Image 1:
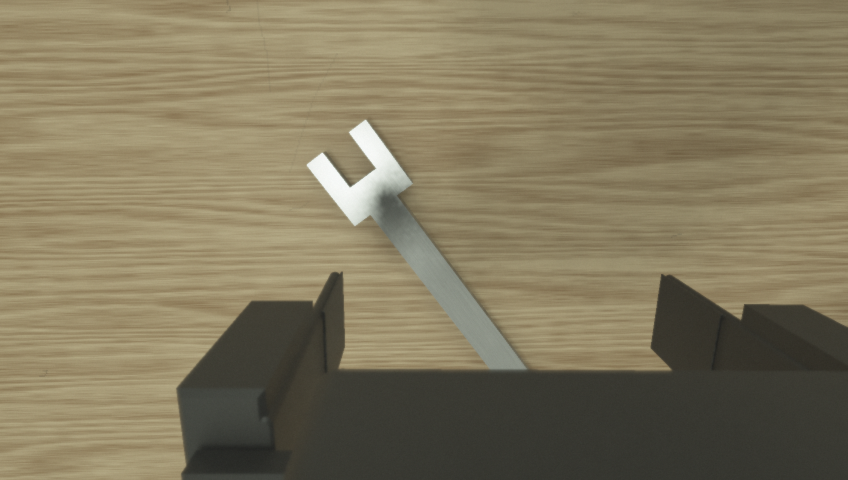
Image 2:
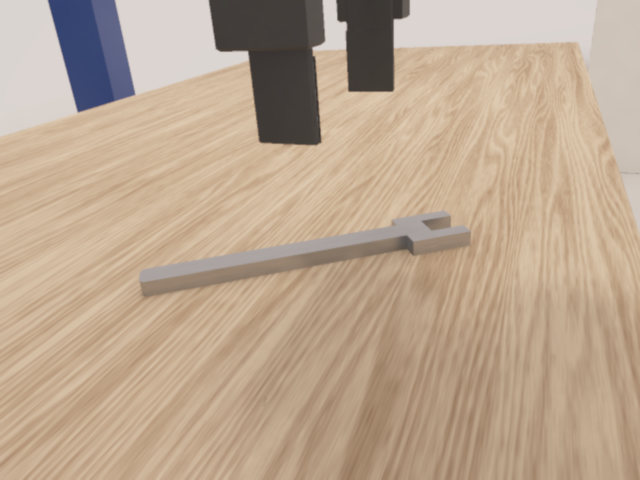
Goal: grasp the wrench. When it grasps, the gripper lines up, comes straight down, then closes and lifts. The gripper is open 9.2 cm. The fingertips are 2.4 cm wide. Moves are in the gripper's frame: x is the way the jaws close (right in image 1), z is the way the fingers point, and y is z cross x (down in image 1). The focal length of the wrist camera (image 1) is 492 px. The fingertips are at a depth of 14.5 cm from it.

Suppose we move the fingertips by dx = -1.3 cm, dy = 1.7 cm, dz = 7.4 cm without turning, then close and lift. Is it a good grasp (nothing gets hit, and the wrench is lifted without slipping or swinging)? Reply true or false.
true

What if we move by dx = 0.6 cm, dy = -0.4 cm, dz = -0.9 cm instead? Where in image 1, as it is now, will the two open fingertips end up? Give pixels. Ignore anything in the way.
(362, 308) and (694, 311)

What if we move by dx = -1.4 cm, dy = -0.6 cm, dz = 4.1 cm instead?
(320, 249) and (567, 252)

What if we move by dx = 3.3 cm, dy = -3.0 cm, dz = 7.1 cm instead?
(444, 177) and (662, 180)

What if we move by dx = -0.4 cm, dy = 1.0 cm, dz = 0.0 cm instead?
(332, 340) and (639, 342)

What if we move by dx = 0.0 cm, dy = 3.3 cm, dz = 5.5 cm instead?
(365, 330) and (583, 331)

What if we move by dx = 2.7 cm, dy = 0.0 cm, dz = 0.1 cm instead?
(435, 309) and (742, 311)

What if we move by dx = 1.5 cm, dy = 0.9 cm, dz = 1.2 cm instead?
(397, 320) and (681, 322)

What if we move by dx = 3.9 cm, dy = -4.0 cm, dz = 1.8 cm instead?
(476, 165) and (770, 169)
